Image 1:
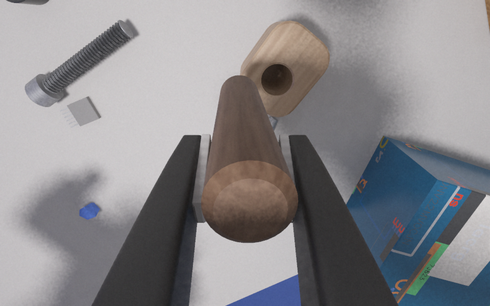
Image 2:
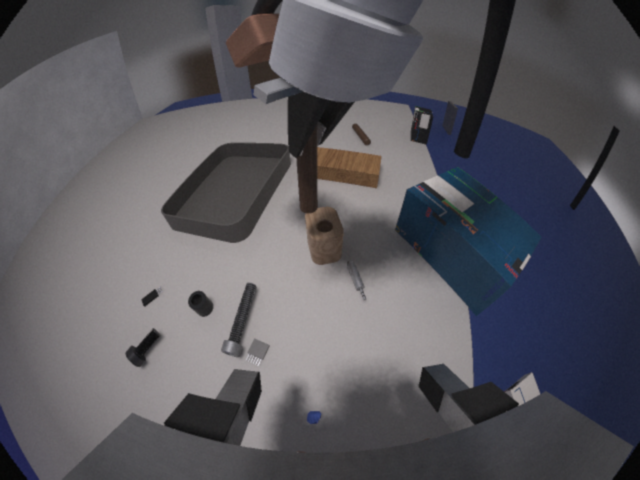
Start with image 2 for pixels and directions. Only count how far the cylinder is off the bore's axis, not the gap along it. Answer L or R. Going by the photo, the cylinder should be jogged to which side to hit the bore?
R
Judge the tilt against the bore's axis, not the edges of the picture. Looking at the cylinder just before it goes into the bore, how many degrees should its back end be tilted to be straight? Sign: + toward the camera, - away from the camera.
+1.7°
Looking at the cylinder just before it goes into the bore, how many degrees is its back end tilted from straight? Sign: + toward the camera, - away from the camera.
-1.7°
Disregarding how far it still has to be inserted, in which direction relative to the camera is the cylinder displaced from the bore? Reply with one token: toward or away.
toward
